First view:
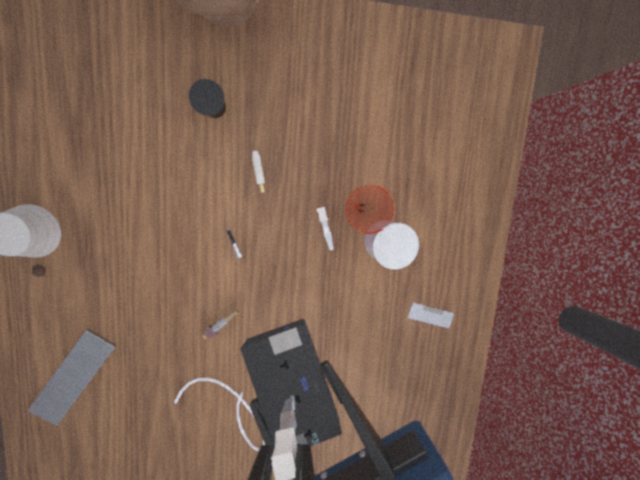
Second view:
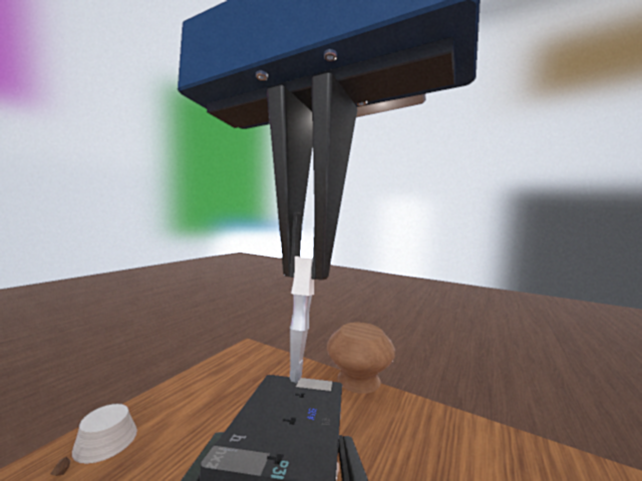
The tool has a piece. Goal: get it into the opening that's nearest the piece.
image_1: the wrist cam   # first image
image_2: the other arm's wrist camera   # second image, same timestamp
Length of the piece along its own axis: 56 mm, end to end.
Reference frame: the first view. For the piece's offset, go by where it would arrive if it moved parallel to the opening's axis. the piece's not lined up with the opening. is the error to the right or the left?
to the left
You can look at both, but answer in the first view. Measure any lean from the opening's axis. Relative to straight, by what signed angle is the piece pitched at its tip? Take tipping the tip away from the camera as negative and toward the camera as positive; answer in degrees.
-2°
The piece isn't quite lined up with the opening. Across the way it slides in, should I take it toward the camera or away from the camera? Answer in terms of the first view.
away
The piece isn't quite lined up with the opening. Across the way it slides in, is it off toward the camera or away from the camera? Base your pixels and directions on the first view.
toward
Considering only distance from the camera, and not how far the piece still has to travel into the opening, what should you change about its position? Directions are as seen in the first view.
Move it farther from the camera
